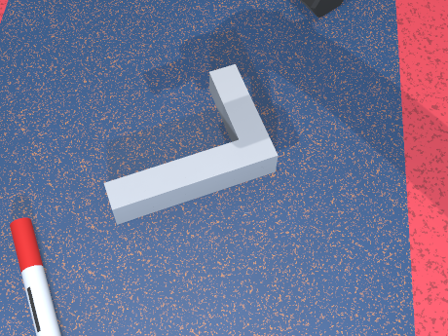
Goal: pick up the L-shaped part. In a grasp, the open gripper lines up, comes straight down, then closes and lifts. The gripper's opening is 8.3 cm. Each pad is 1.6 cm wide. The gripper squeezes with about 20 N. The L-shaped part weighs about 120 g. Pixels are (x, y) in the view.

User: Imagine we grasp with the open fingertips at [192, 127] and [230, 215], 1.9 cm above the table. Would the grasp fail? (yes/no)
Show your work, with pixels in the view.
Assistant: Way in: clear.
The fingers overlap it by 0.9 cm from their tips.
Width at the pads: 2.3 cm
Once gripped, the pads press on it head-on.
Weight: about 120 g
Center of mass: [208, 153], 1.7 cm horizontally from the middle of where it's gripped
The pads can hold that.
Answer: no
